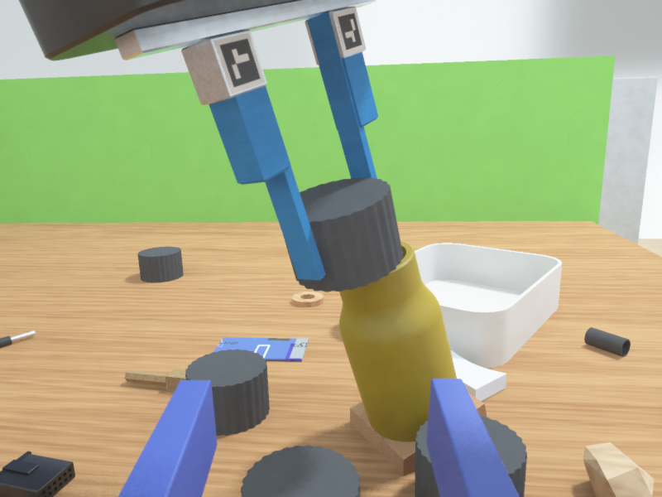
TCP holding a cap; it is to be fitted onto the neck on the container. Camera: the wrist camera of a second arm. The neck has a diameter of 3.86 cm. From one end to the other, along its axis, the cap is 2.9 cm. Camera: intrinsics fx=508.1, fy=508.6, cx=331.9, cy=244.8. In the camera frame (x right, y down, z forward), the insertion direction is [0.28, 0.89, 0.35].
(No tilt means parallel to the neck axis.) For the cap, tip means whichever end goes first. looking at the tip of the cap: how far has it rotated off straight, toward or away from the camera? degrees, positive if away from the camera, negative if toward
+2.7°
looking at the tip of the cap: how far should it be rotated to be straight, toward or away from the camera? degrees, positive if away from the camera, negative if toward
-2.7°
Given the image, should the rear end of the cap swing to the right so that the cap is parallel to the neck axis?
no
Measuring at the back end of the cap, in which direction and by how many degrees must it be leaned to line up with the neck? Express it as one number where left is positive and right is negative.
+3.0°
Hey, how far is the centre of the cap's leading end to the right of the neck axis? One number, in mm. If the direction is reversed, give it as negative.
-10.6
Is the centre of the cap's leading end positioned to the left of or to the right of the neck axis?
left
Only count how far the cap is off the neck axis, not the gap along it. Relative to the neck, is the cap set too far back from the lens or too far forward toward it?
Too far forward toward the lens, 24.4 mm.
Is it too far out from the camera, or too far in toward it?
Too far in toward the camera, 24.4 mm.
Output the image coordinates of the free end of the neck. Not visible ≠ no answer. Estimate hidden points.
(372, 258)
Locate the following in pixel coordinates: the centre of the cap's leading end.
(348, 263)
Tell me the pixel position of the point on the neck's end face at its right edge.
(411, 247)
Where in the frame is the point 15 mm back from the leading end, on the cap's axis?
(340, 230)
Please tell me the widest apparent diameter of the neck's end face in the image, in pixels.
80
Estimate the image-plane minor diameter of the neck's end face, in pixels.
32
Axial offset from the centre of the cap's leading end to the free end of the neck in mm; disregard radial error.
11.6 mm
